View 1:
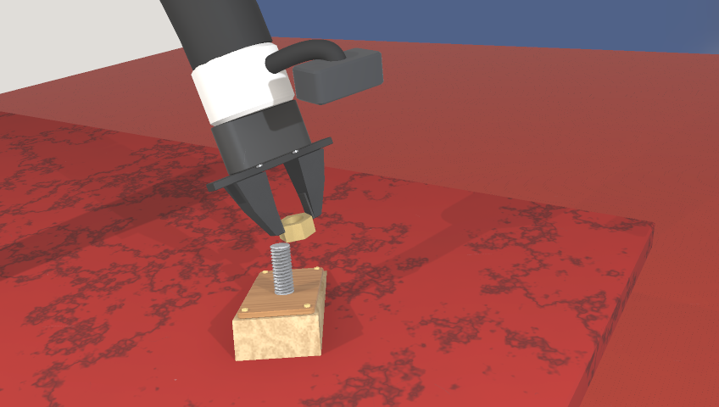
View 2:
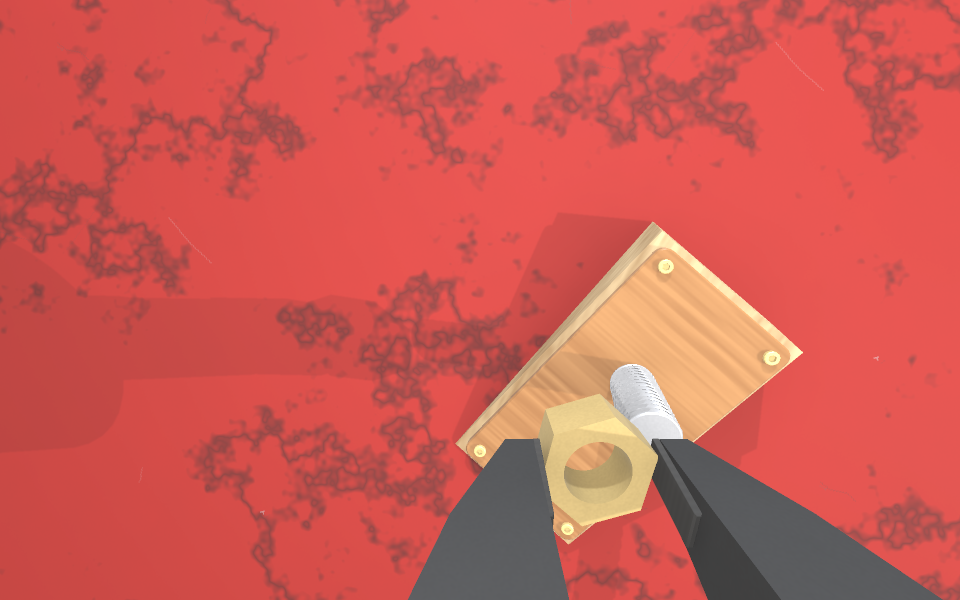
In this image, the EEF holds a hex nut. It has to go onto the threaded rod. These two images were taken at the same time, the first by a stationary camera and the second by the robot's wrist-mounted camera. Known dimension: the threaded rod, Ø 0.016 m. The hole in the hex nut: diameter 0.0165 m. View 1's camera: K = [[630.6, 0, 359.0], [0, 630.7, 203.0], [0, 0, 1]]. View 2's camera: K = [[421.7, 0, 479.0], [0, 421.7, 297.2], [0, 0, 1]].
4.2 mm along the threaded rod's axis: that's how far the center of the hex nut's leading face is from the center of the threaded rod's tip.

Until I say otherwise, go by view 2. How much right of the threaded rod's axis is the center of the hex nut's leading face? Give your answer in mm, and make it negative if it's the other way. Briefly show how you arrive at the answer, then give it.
Leading end at (584, 443), threaded rod at (652, 439)
Gap along the axis ≈ 4.2 mm
Pushed straight on, it lands at (583, 435)
Its miss has a component of 66.6 px left
Scale that way ≈ 3.75 px/mm
Offset = 66.6 / 3.75 = 17.8 mm
Answer: -17.8

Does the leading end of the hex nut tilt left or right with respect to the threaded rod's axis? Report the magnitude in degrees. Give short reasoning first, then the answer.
Leading end at (584, 443)
10 mm back along its center line: (594, 464)
If it were straight, that would be at (585, 464)
The difference has a component of 8.0 px right
At about 4.11 px/mm, that's 8.0 / 4.11 = 1.9 mm
Its rear end leans asin(1.9 / 10) = 11° that way, so its leading end points left
Answer: left, 11°
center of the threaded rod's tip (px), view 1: (279, 245)
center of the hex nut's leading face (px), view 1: (298, 235)
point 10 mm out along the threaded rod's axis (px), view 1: (278, 232)
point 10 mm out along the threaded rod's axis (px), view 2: (660, 459)
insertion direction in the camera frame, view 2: [0.20, -0.19, 0.96]
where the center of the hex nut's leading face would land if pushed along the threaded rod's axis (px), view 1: (298, 240)
